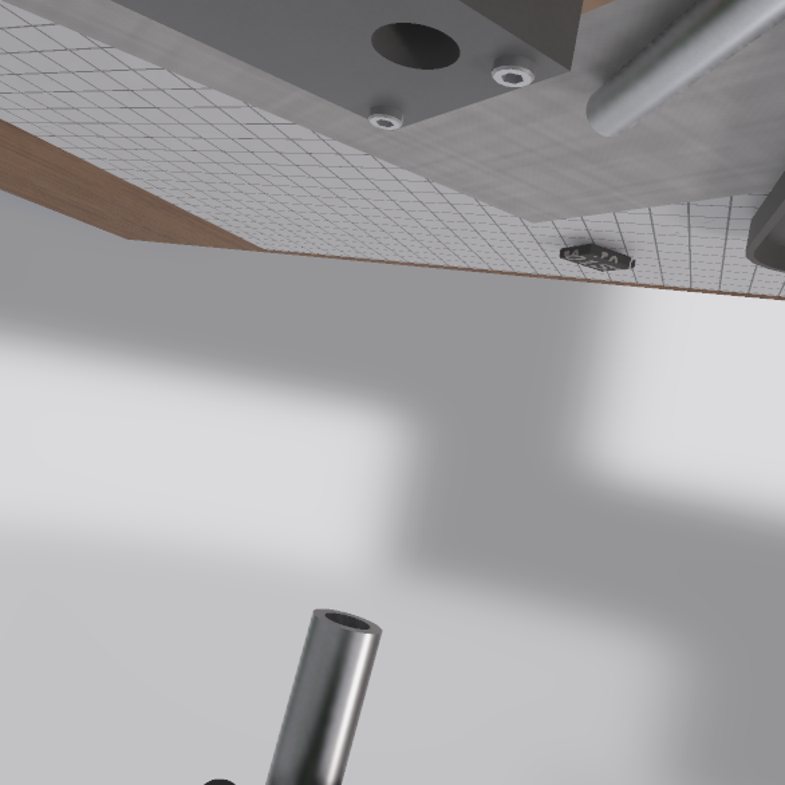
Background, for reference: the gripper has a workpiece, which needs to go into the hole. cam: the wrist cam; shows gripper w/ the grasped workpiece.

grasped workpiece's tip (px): x=347, y=620
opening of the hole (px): x=415, y=47
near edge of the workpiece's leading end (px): x=347, y=629
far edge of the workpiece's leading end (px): x=348, y=613
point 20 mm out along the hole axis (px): x=389, y=185
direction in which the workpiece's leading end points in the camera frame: [0.27, -0.96, 0.09]
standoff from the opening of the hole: 85.5 mm

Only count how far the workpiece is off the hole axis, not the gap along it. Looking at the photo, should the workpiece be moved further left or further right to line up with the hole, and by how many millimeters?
Further left, 5.6 mm

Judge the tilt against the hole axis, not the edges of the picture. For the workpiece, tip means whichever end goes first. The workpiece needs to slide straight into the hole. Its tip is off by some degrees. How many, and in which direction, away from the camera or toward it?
4.2 degrees, away from the camera.

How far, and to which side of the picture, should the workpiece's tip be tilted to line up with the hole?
5.0° to the left

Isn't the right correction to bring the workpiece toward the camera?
Yes

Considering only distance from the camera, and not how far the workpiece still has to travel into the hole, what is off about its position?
It is too far from the camera
